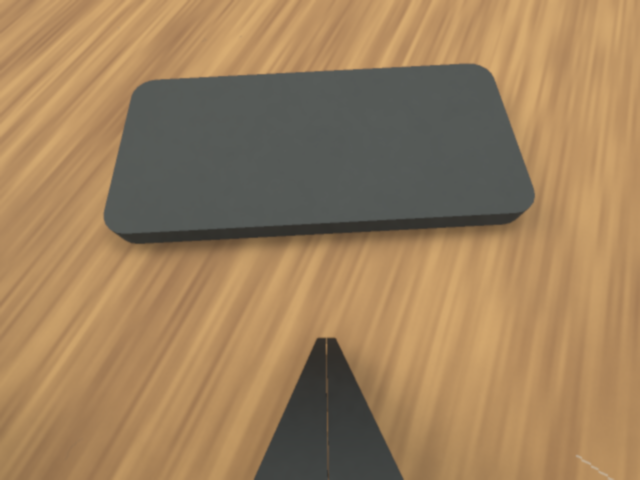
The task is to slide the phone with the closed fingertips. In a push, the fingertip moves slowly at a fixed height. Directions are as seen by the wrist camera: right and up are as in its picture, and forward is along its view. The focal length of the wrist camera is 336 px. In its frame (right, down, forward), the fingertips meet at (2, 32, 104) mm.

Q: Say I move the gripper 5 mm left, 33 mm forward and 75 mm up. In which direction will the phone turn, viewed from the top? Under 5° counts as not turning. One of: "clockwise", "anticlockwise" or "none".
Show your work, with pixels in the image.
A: The push goes from (326, 343) to (313, 134).
In the image, it goes mostly up.
The center of mass is at (316, 146).
The push's line passes through the center of mass.
Pushing up, through the center of mass, slides it with almost no turn.
Answer: none
